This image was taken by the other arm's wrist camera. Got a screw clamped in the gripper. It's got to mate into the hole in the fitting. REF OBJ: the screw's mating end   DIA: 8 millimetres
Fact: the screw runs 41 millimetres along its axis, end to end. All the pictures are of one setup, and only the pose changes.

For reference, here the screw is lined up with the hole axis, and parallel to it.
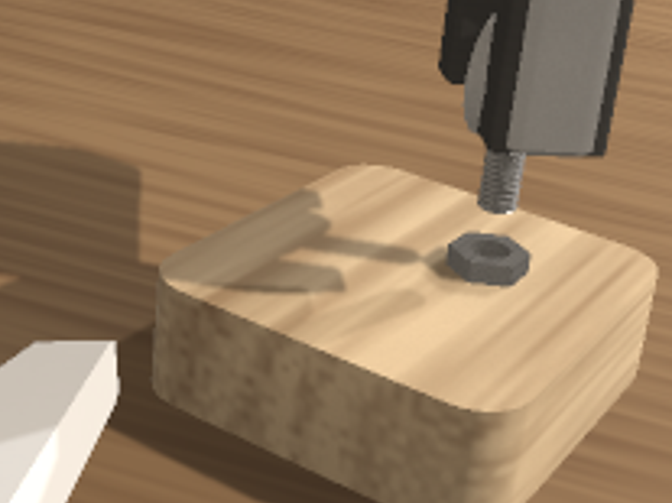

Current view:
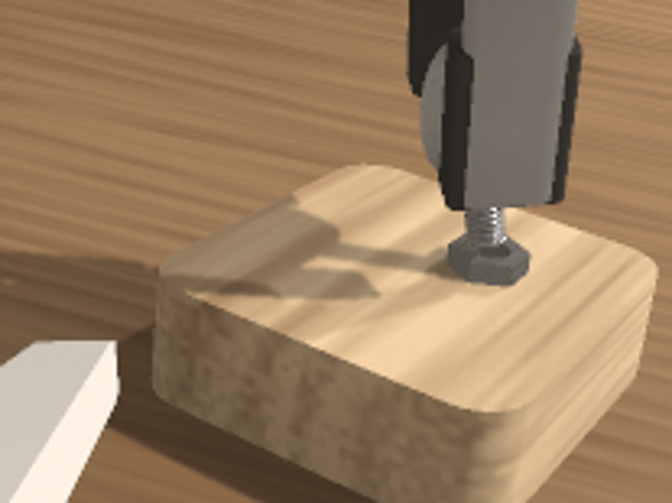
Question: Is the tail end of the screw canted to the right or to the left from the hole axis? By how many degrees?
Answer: left, 12 degrees
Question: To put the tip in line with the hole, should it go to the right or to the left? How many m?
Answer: right, 0.0010 m
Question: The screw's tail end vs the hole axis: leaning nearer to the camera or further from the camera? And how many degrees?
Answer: 0 degrees
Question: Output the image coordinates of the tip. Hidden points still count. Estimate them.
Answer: (486,240)
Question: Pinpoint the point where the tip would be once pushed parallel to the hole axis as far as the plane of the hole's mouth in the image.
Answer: (483,253)
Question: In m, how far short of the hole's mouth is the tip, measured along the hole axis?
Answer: 0.0029 m

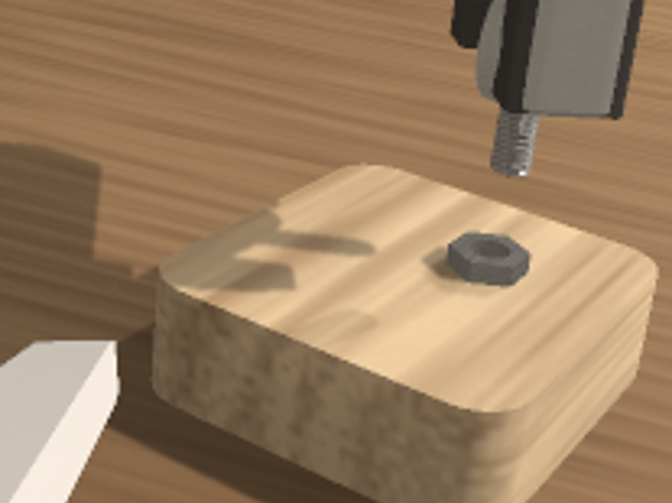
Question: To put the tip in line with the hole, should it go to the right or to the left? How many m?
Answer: left, 0.0013 m
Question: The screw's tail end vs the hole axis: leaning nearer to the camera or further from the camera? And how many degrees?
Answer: nearer, 5 degrees
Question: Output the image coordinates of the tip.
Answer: (510,168)
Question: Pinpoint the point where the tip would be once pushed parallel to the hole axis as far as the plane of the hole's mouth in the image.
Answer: (496,249)
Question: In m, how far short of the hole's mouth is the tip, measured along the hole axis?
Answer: 0.0174 m

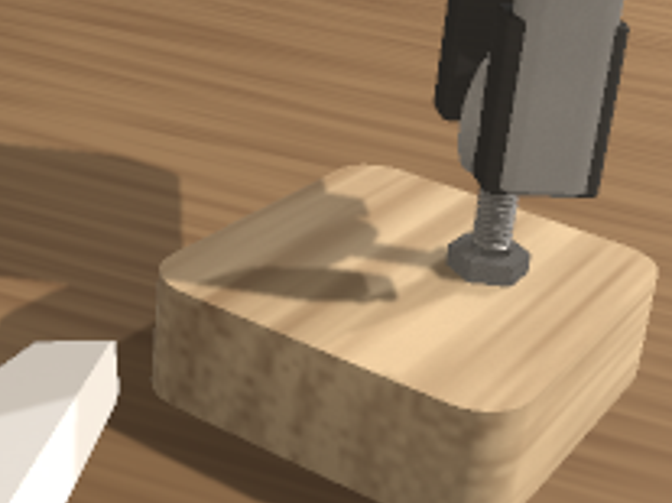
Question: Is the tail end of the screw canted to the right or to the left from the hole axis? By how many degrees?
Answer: 0 degrees
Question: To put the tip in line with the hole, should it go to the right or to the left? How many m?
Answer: 0.0000 m
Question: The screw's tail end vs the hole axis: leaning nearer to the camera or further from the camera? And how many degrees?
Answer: 0 degrees
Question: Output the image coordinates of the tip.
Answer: (490,242)
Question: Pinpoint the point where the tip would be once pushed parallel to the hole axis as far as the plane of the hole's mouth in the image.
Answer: (489,248)
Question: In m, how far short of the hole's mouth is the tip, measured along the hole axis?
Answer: 0.0014 m

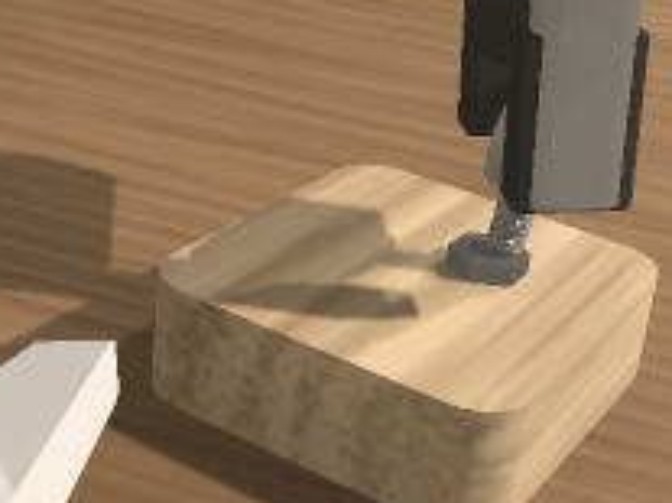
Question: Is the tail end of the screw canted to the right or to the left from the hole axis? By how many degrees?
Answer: right, 6 degrees
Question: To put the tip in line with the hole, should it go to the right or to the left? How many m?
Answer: left, 0.0028 m
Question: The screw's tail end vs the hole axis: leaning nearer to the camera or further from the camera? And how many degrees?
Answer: nearer, 8 degrees
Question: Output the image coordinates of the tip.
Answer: (505,242)
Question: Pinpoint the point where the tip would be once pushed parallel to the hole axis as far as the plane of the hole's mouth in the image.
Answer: (503,251)
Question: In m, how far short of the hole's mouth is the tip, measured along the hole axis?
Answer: 0.0018 m

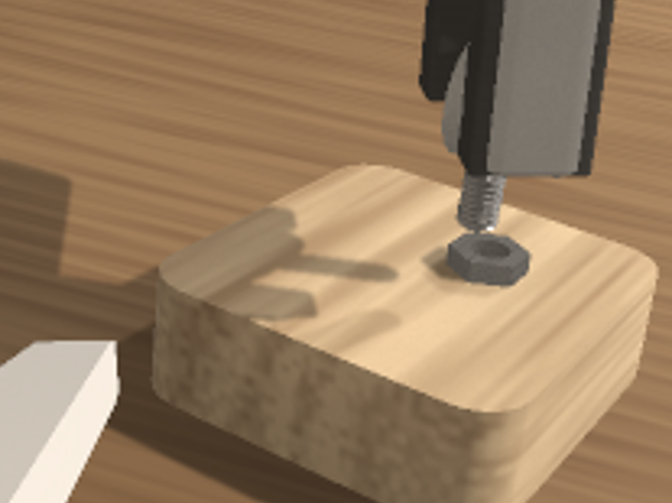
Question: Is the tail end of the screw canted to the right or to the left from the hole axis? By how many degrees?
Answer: right, 1 degree
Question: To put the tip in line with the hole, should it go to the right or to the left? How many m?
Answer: right, 0.0034 m
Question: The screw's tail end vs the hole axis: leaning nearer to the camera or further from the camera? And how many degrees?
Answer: nearer, 4 degrees
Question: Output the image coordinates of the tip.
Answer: (476,222)
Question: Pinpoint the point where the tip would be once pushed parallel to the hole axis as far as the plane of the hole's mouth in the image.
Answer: (469,265)
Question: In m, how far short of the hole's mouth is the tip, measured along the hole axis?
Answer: 0.0092 m

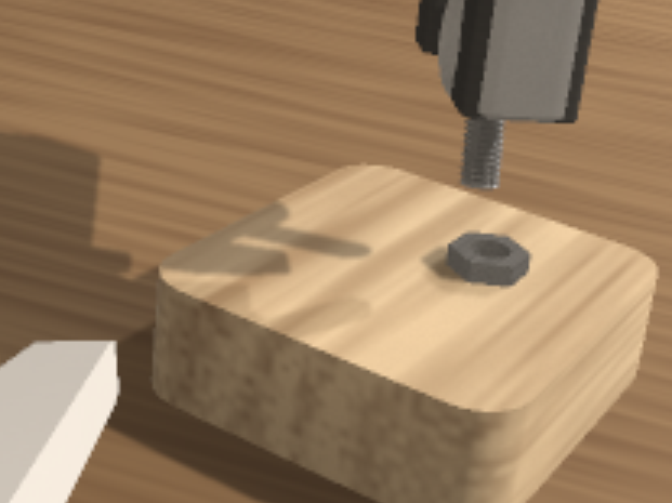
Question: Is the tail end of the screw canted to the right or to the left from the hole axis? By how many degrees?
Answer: left, 3 degrees
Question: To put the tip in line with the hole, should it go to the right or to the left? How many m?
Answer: right, 0.0041 m
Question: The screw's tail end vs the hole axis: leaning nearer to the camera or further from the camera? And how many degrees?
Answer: further, 10 degrees
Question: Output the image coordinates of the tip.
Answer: (478,184)
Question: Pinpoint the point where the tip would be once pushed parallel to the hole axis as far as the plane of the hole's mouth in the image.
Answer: (468,248)
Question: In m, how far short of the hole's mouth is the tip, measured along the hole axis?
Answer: 0.0137 m

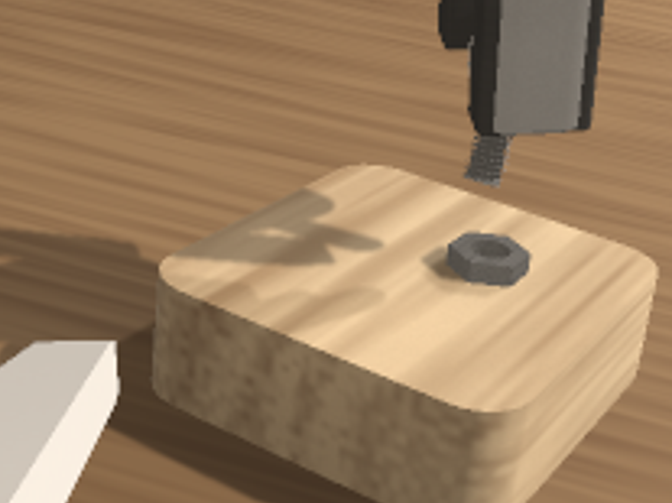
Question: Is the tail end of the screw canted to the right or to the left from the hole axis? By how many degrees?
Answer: right, 7 degrees
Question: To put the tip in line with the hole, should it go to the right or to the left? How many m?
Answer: right, 0.0038 m
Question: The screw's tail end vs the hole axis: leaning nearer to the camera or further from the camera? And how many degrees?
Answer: further, 17 degrees
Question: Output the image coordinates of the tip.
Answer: (481,181)
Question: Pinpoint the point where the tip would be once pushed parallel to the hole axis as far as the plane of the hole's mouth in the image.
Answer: (471,241)
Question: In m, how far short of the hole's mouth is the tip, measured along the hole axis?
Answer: 0.0130 m
